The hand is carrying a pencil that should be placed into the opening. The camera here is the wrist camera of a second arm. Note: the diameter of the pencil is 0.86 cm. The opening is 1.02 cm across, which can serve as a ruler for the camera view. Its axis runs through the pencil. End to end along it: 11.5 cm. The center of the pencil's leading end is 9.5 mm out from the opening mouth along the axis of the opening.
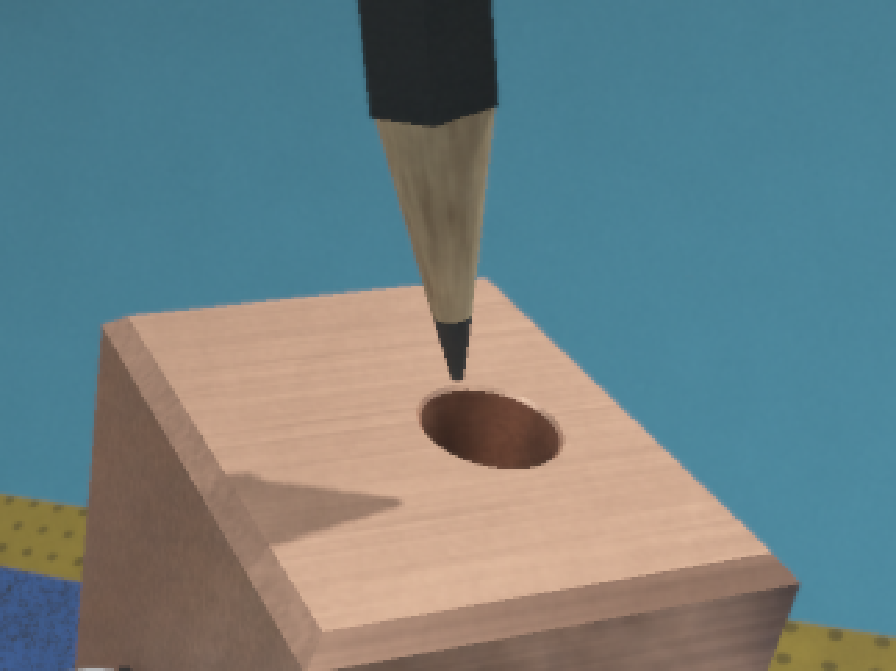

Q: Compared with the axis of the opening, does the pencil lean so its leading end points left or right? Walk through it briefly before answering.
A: Leading end at (457, 377)
20 mm back along its center line: (433, 98)
If it were straight, that would be at (518, 97)
The difference has a component of 82.2 px left
At about 17.09 px/mm, that's 82.2 / 17.09 = 4.8 mm
Its back end leans asin(4.8 / 20) = 14° that way, so its leading end points right
=> right
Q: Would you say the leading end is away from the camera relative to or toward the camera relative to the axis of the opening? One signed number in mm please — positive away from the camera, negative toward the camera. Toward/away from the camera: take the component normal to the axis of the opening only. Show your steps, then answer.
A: Leading end at (457, 377), opening at (489, 425)
Gap along the axis ≈ 9.5 mm
Pushed straight in, it lands at (432, 493)
Its miss has a component of 79.4 px toward the camera
Scale that way ≈ 7.82 px/mm
Offset = 79.4 / 7.82 = 10.2 mm
=> -10.2
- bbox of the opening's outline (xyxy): [421, 387, 559, 466]
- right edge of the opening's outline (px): (559, 441)
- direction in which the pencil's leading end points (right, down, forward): [0.18, 0.87, 0.45]
